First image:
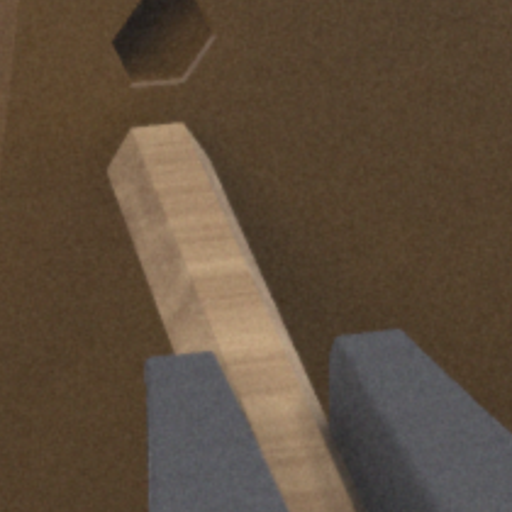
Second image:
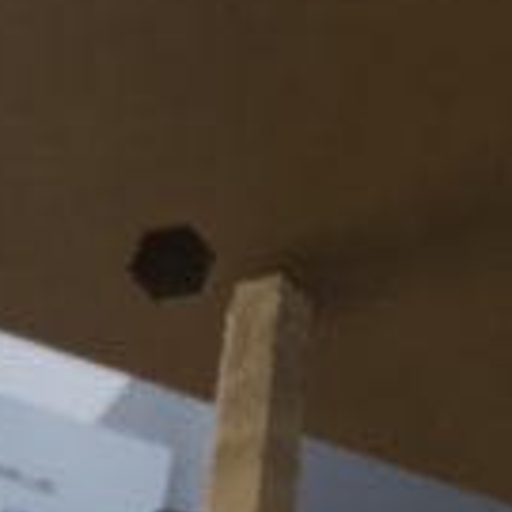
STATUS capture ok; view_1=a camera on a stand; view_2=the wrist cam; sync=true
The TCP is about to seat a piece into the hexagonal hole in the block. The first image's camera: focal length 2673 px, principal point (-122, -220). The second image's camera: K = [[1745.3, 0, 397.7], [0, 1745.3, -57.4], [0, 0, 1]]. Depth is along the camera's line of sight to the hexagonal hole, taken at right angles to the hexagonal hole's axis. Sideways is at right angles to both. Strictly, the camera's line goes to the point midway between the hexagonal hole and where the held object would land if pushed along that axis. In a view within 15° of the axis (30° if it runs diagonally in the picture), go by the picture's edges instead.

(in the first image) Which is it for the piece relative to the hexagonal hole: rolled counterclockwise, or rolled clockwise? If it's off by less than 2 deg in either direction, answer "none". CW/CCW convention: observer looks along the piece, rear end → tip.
Counterclockwise
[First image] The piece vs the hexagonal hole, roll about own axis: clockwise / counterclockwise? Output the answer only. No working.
Counterclockwise
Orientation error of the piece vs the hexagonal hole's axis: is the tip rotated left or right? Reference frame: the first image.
Right
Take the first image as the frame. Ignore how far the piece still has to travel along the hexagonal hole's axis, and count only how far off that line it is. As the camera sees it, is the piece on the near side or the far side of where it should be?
the far side
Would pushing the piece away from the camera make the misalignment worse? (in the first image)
Yes
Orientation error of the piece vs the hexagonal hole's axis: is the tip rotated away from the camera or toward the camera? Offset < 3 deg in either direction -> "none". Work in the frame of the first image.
Away
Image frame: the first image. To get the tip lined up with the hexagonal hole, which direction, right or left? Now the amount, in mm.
Right, 6.3 mm
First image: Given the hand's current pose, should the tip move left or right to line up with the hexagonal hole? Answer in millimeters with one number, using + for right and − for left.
+6.3
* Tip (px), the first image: (157, 163)
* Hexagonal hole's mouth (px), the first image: (163, 40)
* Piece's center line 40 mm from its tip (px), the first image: (288, 480)
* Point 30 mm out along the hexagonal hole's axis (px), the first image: (345, 250)
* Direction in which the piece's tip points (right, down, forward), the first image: [-0.11, -0.36, 0.93]
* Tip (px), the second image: (270, 307)
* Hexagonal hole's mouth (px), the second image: (173, 264)
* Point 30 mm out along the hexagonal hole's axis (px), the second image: (162, 434)
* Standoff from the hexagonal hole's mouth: 1.8 mm
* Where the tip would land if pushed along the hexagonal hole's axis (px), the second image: (269, 298)
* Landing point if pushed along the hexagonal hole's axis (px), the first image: (147, 151)
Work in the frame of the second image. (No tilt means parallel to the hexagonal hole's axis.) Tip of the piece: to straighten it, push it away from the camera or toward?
Away
